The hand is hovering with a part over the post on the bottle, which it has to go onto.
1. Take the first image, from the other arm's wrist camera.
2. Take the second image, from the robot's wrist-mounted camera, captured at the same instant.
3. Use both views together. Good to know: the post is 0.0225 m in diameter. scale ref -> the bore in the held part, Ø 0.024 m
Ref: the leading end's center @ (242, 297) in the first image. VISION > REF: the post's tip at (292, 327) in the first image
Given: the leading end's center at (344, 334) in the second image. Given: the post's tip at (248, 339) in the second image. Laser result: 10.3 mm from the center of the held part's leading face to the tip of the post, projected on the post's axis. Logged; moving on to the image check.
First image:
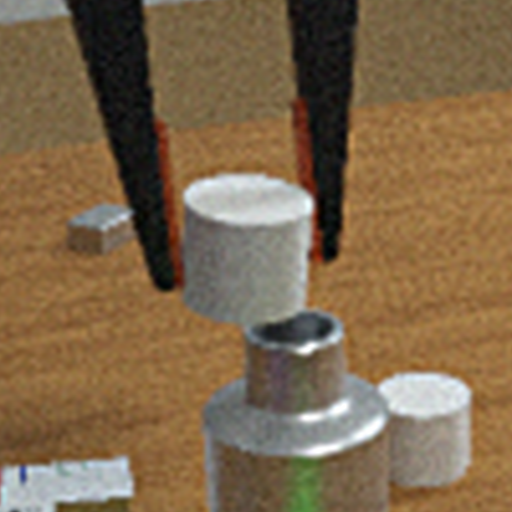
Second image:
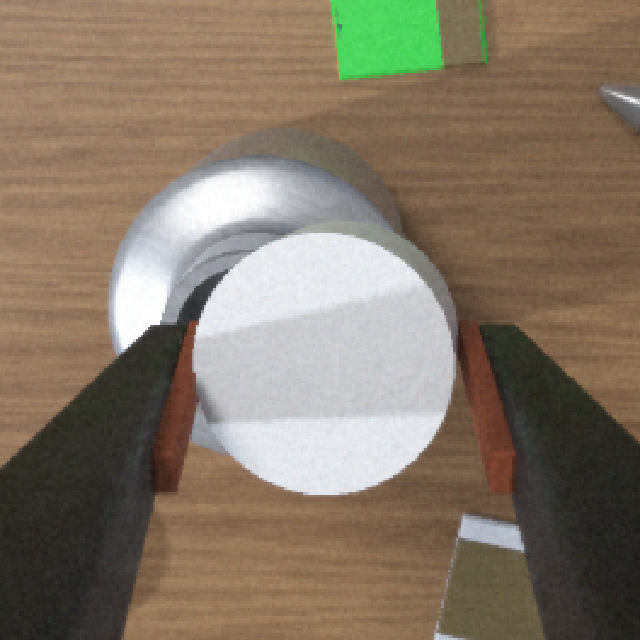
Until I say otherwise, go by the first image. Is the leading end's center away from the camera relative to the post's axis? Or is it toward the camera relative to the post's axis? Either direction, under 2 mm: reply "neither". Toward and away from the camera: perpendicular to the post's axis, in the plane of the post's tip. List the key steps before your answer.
The first image: leading end at (242, 297), post at (292, 327)
The second image: leading end at (344, 334), post at (248, 339)
Let g be the gap along the axis, d the offset away from the first image's camera, and s the offset to the right in the first image
s ≈ -10.6 mm
In the first image it looks 6.8 mm out along the axis: 0.91 g + 0.41 d + 0.01 s = 6.8
In the second image it looks -4.5 mm out along the axis: 0.22 g + 0.97 d + 0.07 s = -4.5
Solving: g = 10.4 mm, d = -6.2 mm
=> Toward
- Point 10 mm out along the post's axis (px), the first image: (291, 285)
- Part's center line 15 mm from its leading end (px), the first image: (246, 233)
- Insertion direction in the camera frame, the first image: [0.05, 0.89, 0.46]
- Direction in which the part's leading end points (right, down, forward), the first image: [-0.05, 0.87, 0.49]
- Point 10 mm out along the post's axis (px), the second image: (242, 357)
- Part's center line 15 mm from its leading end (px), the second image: (330, 352)
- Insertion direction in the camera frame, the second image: [0.02, -0.11, 0.99]
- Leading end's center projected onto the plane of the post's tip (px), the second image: (345, 317)
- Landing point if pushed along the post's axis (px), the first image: (245, 341)
